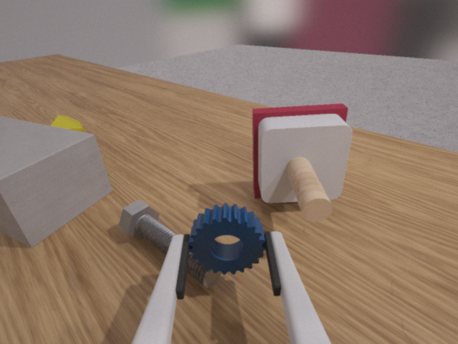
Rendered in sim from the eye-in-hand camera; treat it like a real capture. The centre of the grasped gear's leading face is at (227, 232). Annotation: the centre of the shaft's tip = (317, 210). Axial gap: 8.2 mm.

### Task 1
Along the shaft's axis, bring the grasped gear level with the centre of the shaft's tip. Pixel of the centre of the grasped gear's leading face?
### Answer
(227, 219)
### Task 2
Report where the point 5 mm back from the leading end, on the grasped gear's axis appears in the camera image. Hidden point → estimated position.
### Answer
(227, 240)
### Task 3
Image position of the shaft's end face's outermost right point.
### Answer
(332, 207)
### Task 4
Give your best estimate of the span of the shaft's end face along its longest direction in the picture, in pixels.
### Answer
31 px
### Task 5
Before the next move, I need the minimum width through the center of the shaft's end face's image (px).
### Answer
23 px
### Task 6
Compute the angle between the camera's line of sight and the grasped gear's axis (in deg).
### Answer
42°
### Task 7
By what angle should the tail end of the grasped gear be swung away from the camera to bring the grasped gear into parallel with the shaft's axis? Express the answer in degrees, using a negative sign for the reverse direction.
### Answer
2
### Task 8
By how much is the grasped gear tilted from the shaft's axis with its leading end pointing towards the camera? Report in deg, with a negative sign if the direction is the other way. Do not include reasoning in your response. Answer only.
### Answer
-2
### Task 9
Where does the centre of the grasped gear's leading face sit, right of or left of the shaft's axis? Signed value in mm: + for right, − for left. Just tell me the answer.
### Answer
-41
